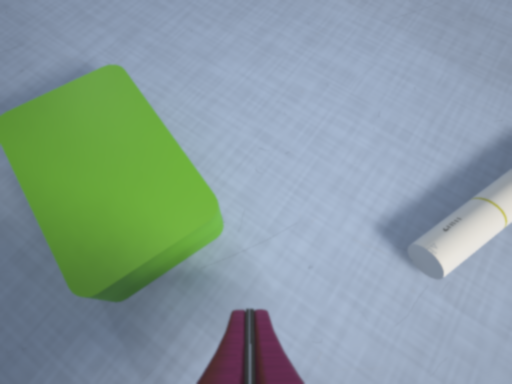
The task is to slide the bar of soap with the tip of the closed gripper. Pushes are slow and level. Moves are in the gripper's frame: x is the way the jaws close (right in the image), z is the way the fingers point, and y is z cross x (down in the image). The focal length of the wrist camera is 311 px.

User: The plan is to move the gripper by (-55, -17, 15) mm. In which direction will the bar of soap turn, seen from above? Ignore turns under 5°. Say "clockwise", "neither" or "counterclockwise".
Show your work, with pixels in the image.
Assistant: The push goes from (249, 314) to (92, 246).
In the image, it goes mostly left.
The center of mass is at (114, 176). Projected to the push's height, it's at (106, 167).
The push's line passes below the center of mass.
Pushing left, below the center of mass, turns it clockwise.
Answer: clockwise
